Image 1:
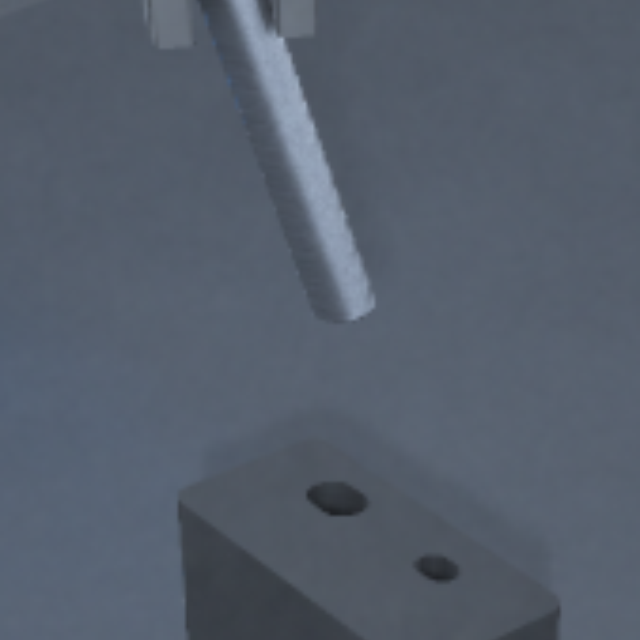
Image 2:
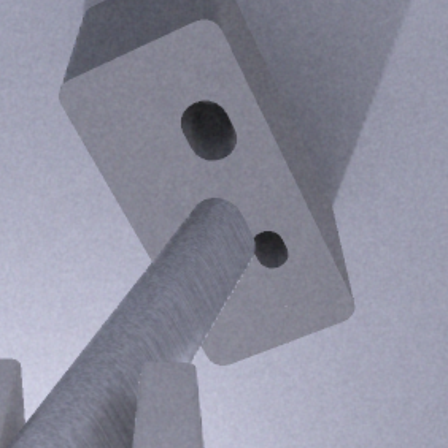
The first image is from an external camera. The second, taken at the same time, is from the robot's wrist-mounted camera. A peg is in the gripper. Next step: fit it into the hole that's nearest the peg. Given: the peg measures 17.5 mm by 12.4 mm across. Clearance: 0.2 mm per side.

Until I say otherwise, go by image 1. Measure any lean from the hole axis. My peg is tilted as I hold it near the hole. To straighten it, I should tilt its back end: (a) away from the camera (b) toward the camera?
b

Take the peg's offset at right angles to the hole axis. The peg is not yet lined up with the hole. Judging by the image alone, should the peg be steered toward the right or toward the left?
Toward the left

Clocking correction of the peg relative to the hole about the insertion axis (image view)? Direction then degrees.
CW 3 deg

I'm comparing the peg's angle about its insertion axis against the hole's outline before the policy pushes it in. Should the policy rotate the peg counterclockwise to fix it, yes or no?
No.

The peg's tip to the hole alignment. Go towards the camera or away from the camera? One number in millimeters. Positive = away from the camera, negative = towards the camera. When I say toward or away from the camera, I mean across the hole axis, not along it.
0.2

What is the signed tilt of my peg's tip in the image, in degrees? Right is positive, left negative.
17°

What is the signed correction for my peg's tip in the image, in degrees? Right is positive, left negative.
-17°
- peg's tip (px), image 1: [345, 310]
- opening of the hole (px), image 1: [337, 498]
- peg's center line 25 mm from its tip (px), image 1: [312, 219]
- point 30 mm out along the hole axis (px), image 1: [334, 396]
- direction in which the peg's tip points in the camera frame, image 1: [0.28, 0.83, 0.49]
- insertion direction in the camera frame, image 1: [-0.01, 0.85, 0.53]
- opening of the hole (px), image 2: [208, 131]
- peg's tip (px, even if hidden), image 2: [223, 232]
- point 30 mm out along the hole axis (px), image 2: [209, 181]
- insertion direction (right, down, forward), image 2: [0.02, -0.48, 0.88]
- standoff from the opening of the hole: 54.2 mm
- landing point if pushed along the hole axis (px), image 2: [220, 133]
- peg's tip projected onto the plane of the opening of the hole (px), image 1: [349, 498]
